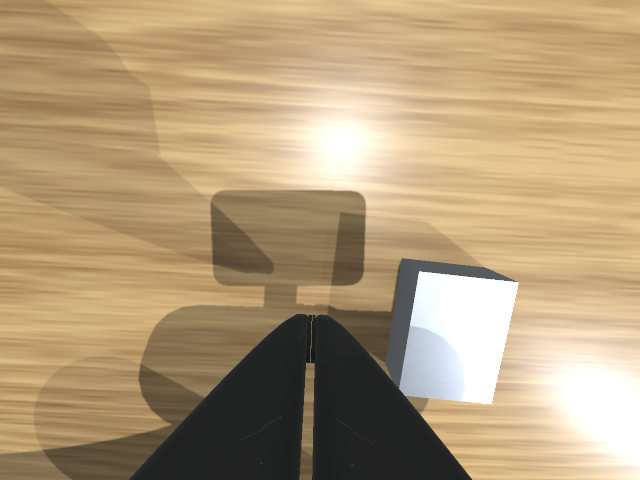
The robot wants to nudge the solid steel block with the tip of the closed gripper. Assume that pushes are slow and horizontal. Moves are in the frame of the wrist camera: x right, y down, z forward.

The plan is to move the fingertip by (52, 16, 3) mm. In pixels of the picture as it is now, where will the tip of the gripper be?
(437, 356)

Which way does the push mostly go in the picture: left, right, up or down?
right

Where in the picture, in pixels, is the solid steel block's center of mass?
(444, 327)

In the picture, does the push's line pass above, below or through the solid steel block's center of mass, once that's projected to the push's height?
Below it

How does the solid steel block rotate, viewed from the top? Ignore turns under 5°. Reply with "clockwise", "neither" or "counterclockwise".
counterclockwise

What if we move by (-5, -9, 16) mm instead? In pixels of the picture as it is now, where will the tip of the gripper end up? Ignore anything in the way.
(301, 291)

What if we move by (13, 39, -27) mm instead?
(352, 466)

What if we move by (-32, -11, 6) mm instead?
(236, 290)
